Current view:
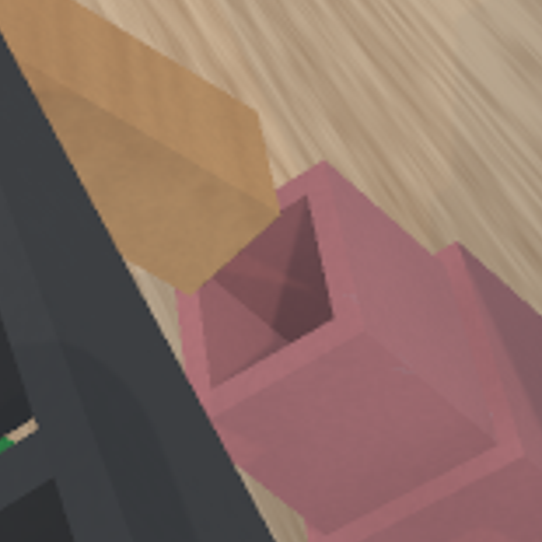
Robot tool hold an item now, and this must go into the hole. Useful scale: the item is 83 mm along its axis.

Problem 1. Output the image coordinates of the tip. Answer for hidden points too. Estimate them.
(226, 203)
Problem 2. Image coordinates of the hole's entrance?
(260, 289)
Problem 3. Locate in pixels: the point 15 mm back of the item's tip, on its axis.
(96, 126)
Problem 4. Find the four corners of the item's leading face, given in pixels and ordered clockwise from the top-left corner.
(175, 192), (259, 113), (283, 215), (192, 297)
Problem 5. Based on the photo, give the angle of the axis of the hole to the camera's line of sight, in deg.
50°
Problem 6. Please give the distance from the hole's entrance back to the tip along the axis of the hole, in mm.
9.8 mm
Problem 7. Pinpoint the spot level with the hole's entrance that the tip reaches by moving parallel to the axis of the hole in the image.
(295, 261)
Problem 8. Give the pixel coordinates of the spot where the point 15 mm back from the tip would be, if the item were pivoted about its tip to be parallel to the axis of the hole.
(116, 109)
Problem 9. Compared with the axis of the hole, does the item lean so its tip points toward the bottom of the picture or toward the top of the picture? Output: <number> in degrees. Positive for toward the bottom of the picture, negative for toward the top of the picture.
-9
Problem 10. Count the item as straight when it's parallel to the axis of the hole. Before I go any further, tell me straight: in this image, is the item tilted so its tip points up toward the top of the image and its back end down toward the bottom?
Yes
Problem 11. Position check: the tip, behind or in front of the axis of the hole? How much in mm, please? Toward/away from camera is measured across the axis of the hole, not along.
In front, 1.6 mm
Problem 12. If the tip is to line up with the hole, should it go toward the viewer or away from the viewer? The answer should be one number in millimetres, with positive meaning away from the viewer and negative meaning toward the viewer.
+1.6
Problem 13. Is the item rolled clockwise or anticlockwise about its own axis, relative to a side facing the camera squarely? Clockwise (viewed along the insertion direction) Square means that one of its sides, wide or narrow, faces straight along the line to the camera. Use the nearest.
Clockwise
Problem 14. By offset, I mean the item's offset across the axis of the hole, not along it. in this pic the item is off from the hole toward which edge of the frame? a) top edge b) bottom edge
a
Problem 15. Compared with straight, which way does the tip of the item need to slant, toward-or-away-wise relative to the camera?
Away from the camera
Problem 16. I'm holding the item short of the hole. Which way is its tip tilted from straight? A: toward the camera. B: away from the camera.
A
